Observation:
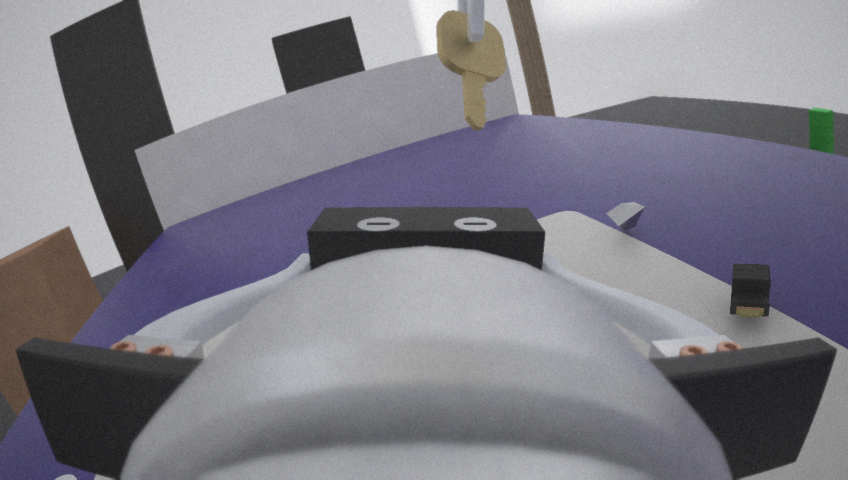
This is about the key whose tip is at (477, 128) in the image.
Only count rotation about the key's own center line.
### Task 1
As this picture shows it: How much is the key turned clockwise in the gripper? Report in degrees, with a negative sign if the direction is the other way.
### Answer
17
